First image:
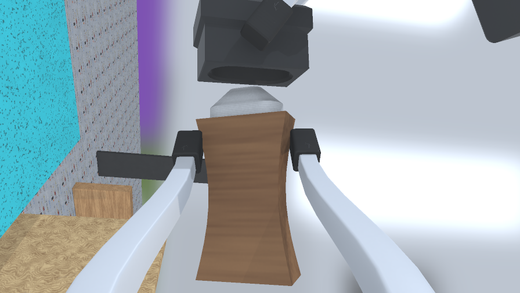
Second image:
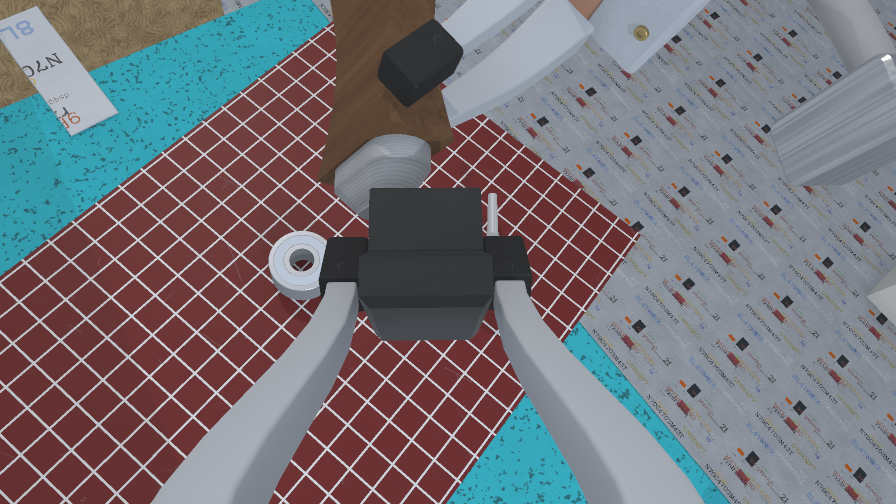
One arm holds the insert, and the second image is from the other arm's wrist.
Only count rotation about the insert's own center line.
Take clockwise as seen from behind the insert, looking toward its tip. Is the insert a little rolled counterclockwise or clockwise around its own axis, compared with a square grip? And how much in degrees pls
counterclockwise, 19°
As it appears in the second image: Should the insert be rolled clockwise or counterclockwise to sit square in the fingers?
counterclockwise
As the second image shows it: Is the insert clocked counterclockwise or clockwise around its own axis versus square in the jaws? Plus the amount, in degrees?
clockwise, 19°
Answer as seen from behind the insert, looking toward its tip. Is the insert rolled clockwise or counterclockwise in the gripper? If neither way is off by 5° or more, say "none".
counterclockwise
